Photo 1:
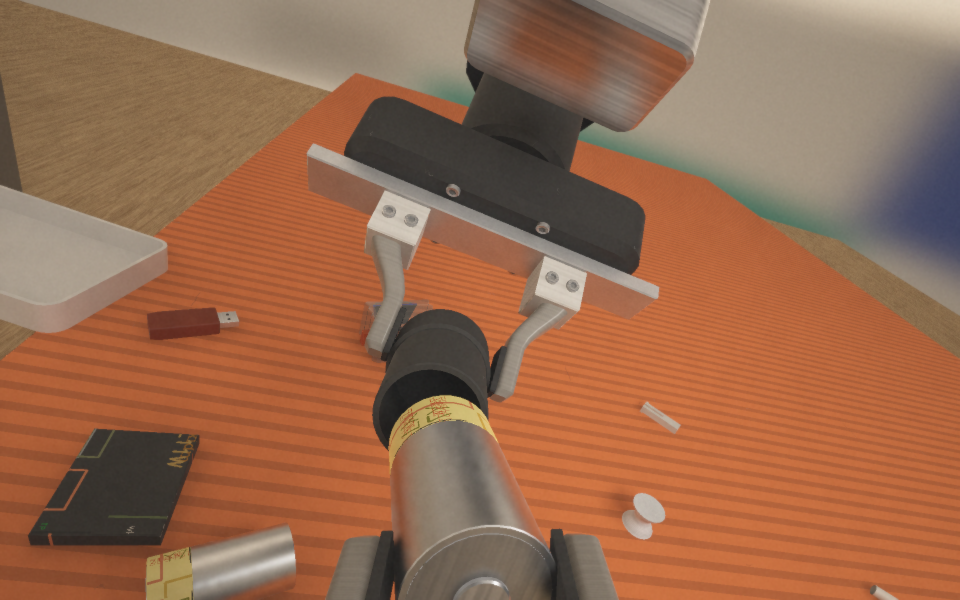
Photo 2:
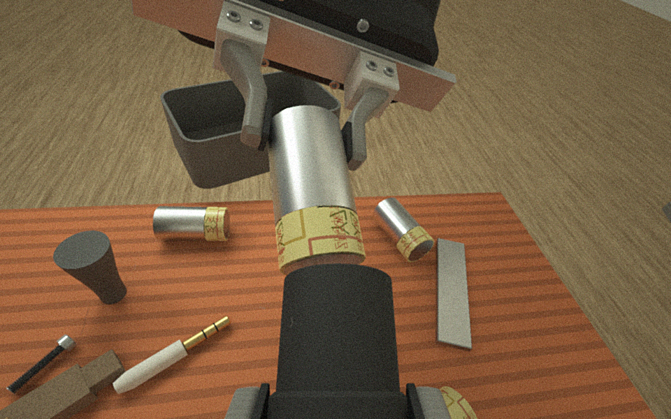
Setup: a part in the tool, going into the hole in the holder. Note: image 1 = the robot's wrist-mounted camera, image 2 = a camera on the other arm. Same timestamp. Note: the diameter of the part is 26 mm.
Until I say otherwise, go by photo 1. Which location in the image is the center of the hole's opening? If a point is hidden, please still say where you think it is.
[430, 417]

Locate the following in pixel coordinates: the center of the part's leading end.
[441, 443]

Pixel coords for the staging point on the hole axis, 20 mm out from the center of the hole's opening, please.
[423, 460]

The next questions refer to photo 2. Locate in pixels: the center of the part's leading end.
[323, 266]

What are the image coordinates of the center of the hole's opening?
[337, 281]

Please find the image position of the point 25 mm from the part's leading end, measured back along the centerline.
[312, 192]

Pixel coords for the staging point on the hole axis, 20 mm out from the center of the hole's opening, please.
[337, 218]

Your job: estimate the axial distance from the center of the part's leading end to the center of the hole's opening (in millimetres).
5

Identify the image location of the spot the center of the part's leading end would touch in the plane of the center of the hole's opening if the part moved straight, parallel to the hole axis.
[322, 283]

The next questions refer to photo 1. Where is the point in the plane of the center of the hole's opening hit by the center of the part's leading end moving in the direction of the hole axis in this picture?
[442, 432]

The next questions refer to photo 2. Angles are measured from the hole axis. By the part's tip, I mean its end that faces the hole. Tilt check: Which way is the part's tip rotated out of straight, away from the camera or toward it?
The tip is rotated 5.5° away from the camera.

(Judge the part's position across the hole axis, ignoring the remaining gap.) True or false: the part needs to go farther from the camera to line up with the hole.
False

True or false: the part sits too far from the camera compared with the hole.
True

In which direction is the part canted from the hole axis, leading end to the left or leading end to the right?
right

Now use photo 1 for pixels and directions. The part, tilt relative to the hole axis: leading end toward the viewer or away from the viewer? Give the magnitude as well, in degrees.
3.4° away

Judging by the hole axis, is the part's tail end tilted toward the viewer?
yes
